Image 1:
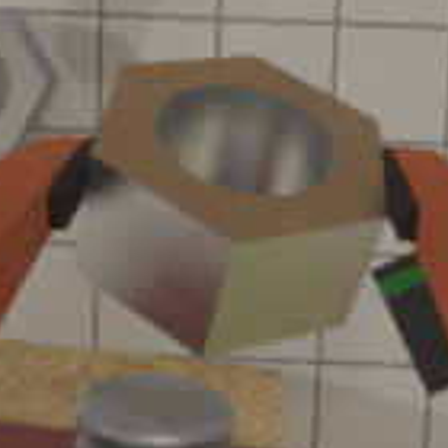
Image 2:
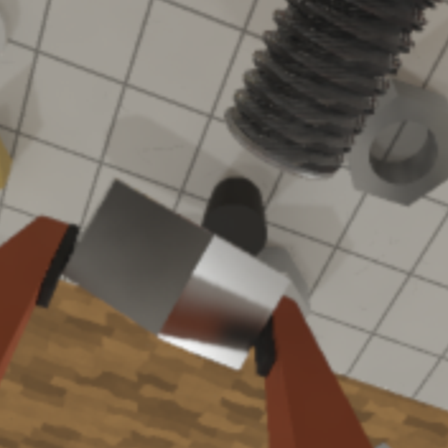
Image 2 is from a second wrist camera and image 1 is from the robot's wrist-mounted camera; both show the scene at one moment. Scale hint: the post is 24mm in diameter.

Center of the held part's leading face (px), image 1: (217, 246)
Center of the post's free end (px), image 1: (158, 402)
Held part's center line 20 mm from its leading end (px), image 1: (245, 138)
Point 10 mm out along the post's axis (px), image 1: (165, 338)
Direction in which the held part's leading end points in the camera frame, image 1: [-0.21, 0.79, 0.57]
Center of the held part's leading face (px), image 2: (198, 224)
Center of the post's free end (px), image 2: (279, 145)
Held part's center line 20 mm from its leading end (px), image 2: (149, 310)
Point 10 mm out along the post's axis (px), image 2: (255, 189)
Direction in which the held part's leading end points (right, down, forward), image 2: [0.50, -0.87, -0.05]
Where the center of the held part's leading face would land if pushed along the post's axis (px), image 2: (250, 124)
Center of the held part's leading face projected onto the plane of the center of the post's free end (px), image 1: (199, 397)
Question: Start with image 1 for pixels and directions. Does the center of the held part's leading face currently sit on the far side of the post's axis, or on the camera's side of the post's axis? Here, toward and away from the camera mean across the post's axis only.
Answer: Far side
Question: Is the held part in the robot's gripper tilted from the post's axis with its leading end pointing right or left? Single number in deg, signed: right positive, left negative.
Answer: -6
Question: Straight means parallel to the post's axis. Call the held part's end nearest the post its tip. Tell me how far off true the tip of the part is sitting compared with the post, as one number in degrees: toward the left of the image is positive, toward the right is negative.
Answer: 6°
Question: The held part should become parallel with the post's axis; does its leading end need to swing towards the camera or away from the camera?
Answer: Towards
